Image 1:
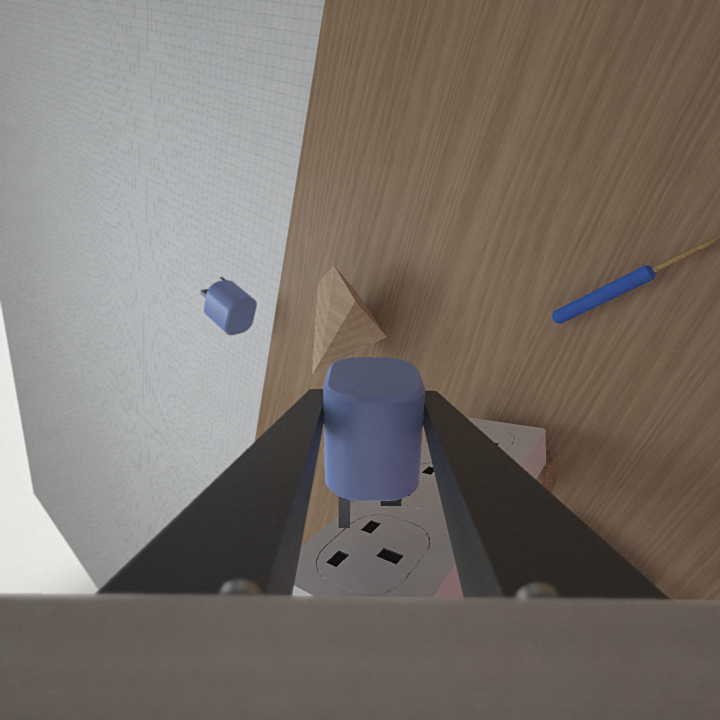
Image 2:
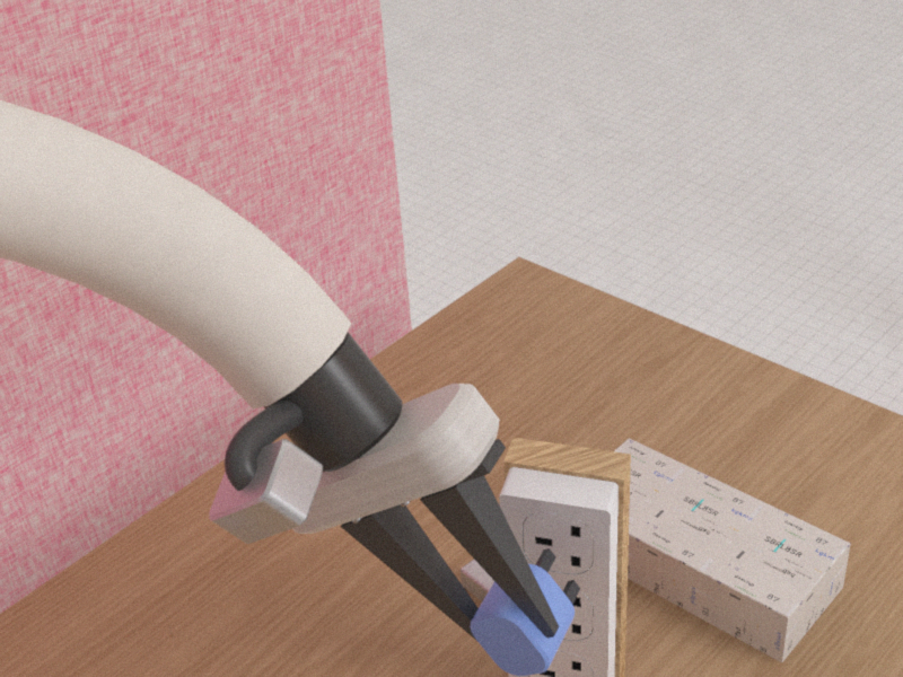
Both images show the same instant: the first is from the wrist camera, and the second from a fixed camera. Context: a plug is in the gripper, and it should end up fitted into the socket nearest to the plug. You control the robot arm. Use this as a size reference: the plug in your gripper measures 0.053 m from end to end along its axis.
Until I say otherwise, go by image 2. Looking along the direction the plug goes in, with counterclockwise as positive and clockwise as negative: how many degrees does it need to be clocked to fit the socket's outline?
-36°
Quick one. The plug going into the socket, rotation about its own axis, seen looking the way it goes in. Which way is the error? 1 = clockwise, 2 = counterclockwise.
2
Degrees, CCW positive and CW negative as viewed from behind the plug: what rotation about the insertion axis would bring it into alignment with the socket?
-36°
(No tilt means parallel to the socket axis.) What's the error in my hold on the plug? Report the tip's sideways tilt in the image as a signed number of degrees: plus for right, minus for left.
8°
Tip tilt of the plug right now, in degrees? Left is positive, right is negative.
-8°
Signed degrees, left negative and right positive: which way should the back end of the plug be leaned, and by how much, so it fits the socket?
+8°
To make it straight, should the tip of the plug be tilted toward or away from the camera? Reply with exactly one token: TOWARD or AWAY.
AWAY
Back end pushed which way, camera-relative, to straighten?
Toward the camera.
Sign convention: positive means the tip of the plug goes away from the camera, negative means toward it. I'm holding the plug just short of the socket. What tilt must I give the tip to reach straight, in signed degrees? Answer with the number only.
2
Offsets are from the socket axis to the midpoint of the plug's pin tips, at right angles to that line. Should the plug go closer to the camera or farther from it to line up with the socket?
Closer
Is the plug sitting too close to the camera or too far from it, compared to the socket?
Too far
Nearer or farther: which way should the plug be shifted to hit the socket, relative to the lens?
Nearer
